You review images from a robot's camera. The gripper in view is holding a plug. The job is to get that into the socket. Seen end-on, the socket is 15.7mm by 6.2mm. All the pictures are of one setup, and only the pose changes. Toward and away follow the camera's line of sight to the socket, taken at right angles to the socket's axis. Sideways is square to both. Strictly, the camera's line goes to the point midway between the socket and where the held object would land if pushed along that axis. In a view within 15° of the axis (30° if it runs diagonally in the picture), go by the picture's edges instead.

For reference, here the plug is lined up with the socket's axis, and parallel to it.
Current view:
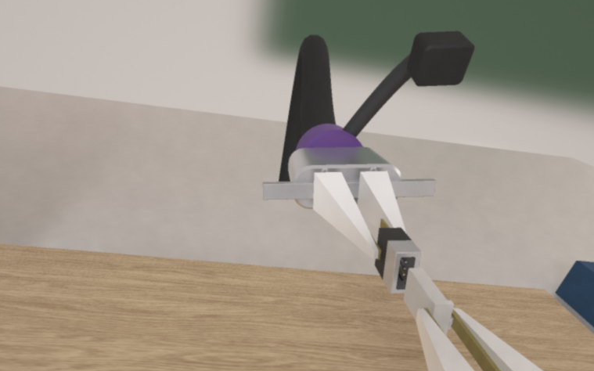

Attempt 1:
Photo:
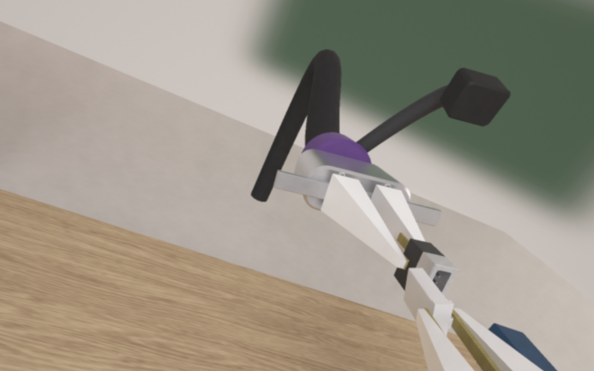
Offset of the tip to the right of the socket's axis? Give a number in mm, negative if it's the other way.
-6.2
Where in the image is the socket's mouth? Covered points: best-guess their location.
(436, 287)
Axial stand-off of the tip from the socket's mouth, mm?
1.7 mm

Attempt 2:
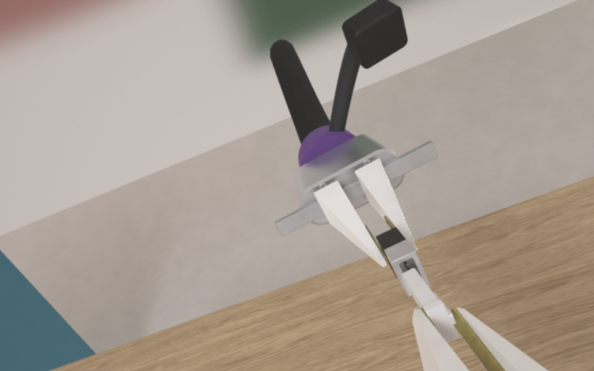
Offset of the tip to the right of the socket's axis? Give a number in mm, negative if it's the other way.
-1.4
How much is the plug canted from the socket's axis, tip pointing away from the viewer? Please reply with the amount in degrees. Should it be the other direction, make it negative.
0.2
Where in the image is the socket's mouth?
(412, 274)
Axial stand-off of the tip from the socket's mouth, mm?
8.4 mm

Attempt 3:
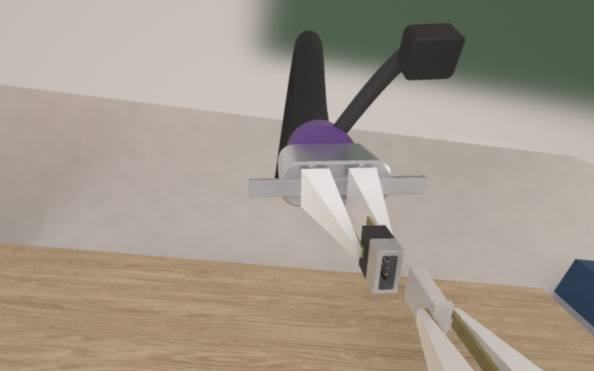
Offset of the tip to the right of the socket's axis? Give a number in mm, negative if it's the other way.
6.3
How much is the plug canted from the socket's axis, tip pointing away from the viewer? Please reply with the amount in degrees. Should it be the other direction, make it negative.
-1.0
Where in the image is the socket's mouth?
(387, 273)
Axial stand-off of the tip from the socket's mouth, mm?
2.9 mm
